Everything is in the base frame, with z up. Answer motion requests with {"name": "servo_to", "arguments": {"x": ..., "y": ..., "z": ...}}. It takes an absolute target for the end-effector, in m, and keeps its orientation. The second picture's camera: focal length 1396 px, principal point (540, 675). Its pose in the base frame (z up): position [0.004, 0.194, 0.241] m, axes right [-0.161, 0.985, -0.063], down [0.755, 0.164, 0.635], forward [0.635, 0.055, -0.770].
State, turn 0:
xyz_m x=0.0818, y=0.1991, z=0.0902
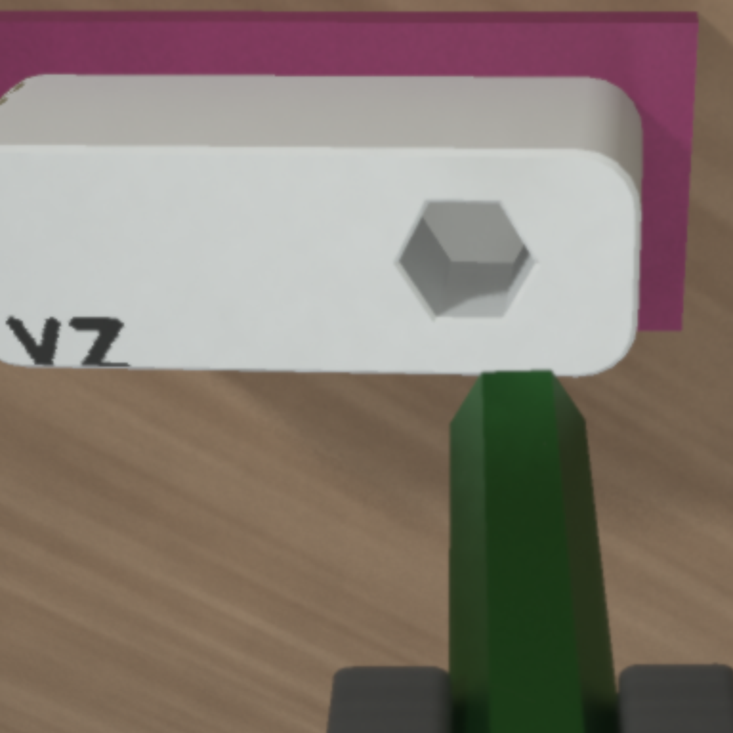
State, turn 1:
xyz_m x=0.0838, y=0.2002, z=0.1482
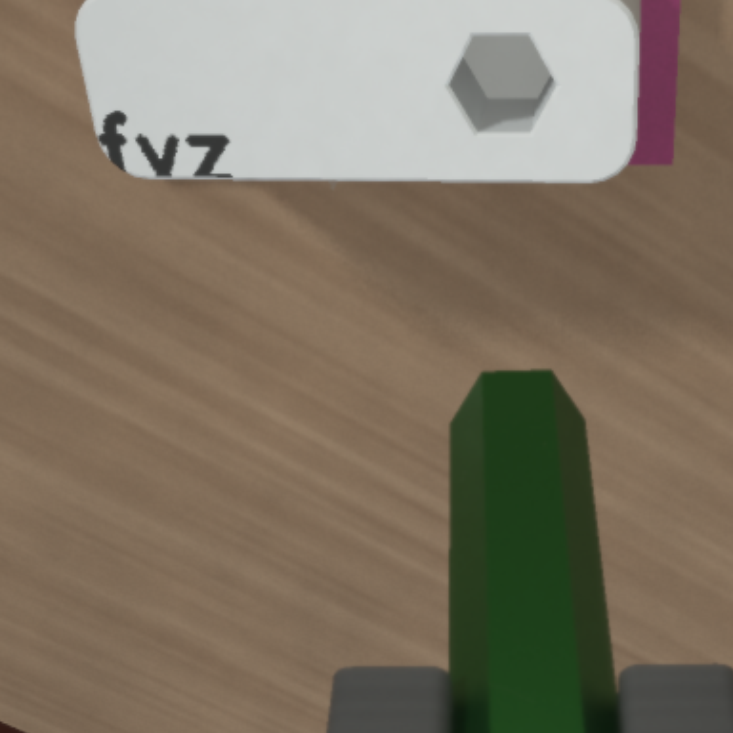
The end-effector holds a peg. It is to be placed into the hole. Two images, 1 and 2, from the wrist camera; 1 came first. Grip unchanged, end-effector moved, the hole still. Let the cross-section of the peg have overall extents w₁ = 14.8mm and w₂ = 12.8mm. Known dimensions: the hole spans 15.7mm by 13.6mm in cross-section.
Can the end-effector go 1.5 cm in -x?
{"name": "servo_to", "arguments": {"x": 0.0688, "y": 0.2002, "z": 0.1482}}
